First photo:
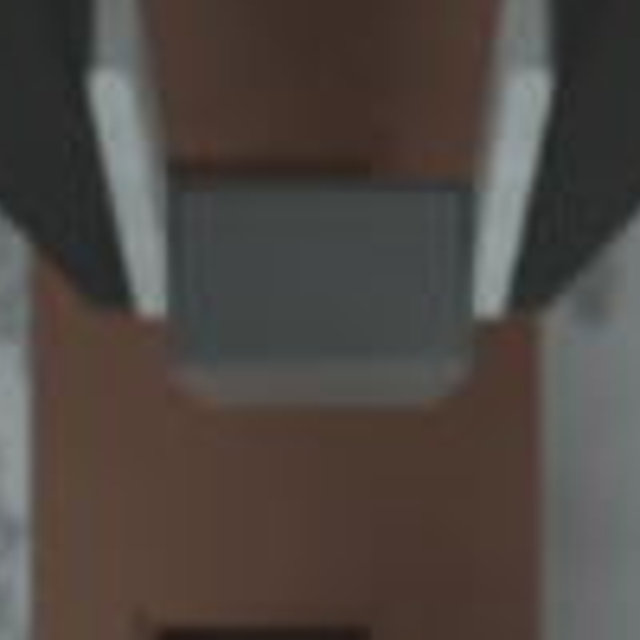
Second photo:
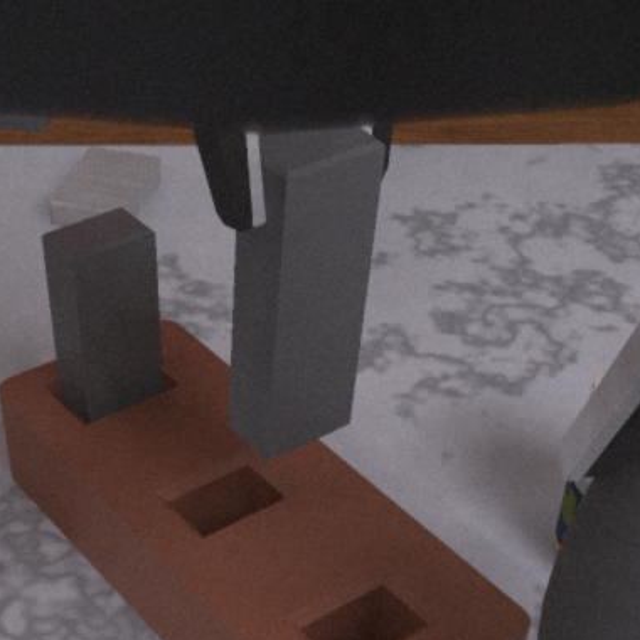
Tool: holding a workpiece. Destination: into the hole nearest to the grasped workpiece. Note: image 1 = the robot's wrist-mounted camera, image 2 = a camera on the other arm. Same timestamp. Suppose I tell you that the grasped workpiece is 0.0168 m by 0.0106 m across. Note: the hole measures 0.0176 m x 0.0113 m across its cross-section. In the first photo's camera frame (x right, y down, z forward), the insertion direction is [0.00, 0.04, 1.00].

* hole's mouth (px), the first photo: (263, 222)
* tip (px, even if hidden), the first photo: (317, 335)
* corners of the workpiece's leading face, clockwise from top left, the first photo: (213, 273), (421, 273), (421, 397), (213, 397)
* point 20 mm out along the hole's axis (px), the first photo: (258, 176)
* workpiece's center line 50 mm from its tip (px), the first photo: (320, 274)
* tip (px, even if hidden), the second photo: (289, 428)
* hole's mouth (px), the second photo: (226, 491)
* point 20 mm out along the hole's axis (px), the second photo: (225, 399)
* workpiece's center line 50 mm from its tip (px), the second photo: (313, 143)
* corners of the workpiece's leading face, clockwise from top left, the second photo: (234, 429), (309, 396), (343, 426), (267, 461)
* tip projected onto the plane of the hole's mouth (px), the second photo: (286, 517)
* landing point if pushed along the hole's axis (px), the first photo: (317, 365)
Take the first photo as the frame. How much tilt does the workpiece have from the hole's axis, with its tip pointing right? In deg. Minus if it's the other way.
-0.2
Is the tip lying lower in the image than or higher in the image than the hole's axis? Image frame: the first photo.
lower
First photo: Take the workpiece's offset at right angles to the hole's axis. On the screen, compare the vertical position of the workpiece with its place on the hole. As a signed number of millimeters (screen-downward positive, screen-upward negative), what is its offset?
+12 mm
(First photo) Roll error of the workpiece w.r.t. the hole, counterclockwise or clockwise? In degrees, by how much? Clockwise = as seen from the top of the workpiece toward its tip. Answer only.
0.0 degrees
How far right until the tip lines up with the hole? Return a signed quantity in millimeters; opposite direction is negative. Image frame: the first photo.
-4
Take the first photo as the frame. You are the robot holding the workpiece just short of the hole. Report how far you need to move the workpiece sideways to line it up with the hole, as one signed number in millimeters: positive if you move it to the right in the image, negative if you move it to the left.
-4 mm
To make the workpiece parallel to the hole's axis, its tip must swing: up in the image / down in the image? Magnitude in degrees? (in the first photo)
down, 3.4 degrees
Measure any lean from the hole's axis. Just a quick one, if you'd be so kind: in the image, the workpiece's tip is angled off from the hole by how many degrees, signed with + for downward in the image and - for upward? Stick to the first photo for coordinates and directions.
-3.4°
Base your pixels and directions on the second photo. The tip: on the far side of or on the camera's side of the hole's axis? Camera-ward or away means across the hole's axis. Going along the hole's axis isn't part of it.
camera's side
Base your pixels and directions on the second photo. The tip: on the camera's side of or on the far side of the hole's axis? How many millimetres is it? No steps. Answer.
camera's side, 7 mm
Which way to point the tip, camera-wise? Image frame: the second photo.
Toward the camera.
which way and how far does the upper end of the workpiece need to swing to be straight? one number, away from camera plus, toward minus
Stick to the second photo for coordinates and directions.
+2.6°
